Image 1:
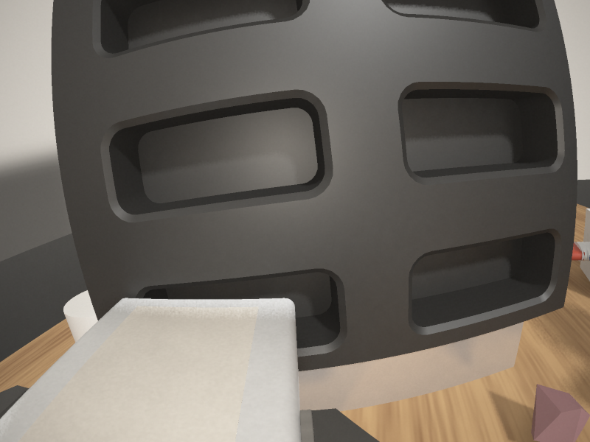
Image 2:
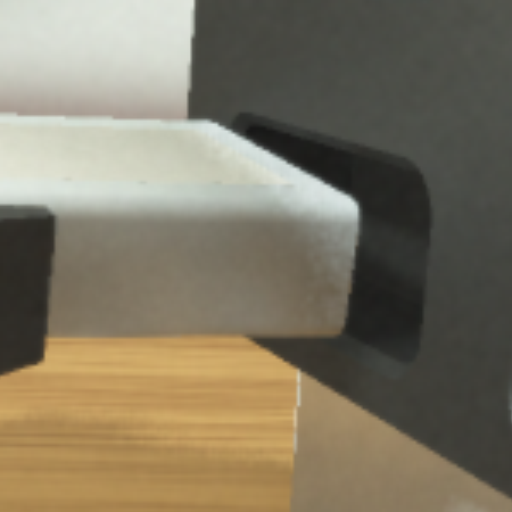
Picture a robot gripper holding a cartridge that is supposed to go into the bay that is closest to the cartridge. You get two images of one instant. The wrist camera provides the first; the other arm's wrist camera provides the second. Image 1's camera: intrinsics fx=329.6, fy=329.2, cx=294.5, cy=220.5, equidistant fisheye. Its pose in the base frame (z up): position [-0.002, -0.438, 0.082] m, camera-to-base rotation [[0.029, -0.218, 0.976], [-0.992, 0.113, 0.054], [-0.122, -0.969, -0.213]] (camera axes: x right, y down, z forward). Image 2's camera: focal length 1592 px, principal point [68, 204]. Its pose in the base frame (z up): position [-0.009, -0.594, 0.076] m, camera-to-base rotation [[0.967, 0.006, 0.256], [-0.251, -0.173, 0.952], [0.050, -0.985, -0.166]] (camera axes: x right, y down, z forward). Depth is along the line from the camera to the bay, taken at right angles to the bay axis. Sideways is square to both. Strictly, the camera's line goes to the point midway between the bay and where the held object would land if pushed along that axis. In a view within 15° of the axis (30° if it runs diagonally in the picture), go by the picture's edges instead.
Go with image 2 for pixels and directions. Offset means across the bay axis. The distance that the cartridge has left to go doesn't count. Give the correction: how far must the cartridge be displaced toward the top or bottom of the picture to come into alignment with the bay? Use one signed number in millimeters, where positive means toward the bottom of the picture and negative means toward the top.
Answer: +1.7 mm

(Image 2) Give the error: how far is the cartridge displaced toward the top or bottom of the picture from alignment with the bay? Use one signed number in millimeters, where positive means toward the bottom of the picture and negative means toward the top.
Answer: -1.7 mm

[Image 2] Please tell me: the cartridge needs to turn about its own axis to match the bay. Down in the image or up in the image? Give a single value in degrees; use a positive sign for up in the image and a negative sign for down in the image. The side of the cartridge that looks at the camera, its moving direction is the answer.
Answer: 5

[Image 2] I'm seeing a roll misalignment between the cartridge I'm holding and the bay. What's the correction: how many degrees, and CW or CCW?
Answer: 5° CCW

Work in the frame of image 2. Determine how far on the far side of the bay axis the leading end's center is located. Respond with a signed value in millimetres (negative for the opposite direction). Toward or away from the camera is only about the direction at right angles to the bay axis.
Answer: 8.6

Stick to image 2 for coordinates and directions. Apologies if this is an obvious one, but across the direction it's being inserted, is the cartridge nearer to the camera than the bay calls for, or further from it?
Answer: further

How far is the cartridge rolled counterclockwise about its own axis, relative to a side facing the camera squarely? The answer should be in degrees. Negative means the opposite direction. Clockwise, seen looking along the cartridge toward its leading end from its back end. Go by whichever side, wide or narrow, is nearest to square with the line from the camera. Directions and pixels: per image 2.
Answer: -15
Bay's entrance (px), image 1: [238, 323]
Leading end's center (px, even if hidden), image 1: [204, 327]
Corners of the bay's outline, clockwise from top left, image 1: [135, 292], [336, 272], [342, 346], [158, 360]
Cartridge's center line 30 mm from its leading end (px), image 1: [169, 405]
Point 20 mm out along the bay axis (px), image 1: [226, 371]
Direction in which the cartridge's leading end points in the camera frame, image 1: [-0.02, -0.19, 0.98]
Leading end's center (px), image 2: [271, 219]
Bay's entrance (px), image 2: [310, 232]
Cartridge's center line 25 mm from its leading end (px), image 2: [86, 216]
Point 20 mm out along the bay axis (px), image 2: [158, 234]
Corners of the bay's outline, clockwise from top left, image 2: [231, 119], [427, 179], [409, 374], [220, 273]
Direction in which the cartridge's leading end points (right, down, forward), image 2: [0.95, 0.02, 0.31]
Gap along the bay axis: 1.1 mm
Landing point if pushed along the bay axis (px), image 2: [279, 219]
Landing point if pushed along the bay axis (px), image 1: [205, 325]
